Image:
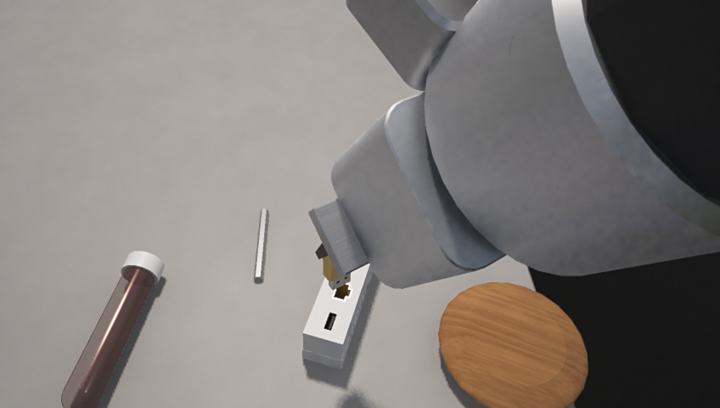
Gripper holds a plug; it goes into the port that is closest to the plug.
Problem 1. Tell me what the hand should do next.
Roll the plug 40 deg anticlockwise, as seen from its upper end. Shift the plug 4.1 mm to the left and 1.3 mm further from the camera. Then guide it straight in.
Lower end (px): (339, 283)
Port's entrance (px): (330, 321)
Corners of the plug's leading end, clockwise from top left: (328, 285), (346, 276), (350, 281), (332, 291)
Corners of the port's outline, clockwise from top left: (329, 312), (337, 314), (331, 330), (323, 328)
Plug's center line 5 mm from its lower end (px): (339, 278)
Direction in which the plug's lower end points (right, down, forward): [-0.05, 0.69, 0.72]
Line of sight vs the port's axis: 31 deg
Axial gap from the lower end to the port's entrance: 43.2 mm
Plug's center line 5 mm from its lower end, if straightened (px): (339, 278)
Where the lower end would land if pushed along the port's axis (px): (336, 323)
